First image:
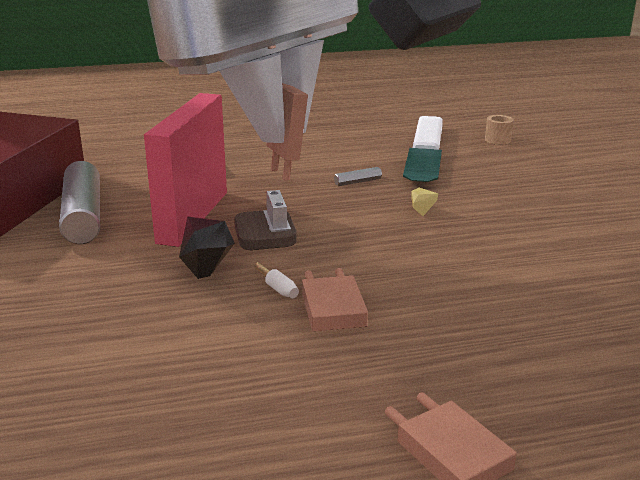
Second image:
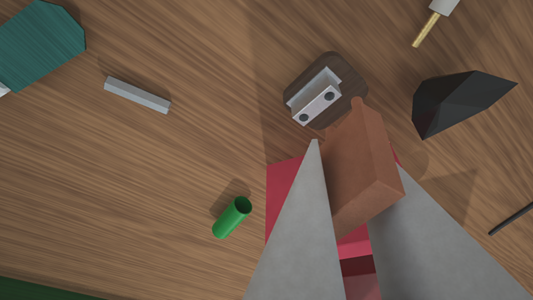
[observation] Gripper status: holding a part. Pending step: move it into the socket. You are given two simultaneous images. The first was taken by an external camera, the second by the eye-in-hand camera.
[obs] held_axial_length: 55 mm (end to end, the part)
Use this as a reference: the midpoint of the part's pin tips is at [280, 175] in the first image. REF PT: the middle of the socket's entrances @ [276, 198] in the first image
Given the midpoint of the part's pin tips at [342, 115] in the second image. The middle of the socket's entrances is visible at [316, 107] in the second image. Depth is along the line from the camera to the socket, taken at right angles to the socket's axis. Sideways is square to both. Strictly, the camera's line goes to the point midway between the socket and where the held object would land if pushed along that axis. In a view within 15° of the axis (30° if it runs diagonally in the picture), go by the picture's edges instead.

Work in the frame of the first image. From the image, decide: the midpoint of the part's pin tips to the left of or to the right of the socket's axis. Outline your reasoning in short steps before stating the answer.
Tip at [280, 175], socket at [276, 198]
Gap along the axis ≈ 21.6 mm
Pushed straight in, it lands at [280, 206]
Its miss has a component of 4.1 px right
Scale that way ≈ 1.54 px/mm
Offset = 4.1 / 1.54 = 2.7 mm
=> right

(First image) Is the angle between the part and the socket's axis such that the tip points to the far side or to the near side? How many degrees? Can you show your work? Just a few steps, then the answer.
If it were straight, the part would be seen about 68° from end-on
It's seen about 73° from end-on
Its tail end leans 73 - 68 = 5° to the far side, so its tip points to the near side
=> near side, 5°

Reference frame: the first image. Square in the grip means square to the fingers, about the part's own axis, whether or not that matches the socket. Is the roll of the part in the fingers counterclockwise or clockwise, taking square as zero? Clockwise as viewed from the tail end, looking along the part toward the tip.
clockwise

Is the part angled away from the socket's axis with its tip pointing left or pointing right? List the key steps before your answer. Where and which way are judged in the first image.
Tip at [280, 175]
50 mm back along its center line: [289, 96]
If it were straight, that would be at [278, 97]
The difference has a component of 11.3 px right
At about 1.66 px/mm, that's 11.3 / 1.66 = 6.8 mm
Its tail end leans asin(6.8 / 50) = 8° that way, so its tip points left
=> left

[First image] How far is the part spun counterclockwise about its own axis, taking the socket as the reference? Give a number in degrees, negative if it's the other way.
14

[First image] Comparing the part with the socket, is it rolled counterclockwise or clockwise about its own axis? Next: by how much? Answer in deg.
counterclockwise, 14°

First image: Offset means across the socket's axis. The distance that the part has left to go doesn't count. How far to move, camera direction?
12.7 mm away from the camera.

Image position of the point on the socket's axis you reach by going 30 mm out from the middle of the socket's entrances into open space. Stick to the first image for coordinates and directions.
[275, 155]

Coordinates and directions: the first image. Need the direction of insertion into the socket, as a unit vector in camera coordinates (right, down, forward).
[0.00, 0.89, 0.45]

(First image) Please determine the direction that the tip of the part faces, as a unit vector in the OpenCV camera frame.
[-0.13, 0.92, 0.36]

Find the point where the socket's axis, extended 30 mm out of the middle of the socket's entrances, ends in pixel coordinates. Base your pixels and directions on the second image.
[324, 144]

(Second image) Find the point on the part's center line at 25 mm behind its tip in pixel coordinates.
[346, 150]

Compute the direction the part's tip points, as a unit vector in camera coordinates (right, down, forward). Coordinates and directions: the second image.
[0.16, -0.63, 0.76]

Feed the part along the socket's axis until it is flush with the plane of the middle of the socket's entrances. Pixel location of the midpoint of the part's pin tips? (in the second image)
[334, 91]
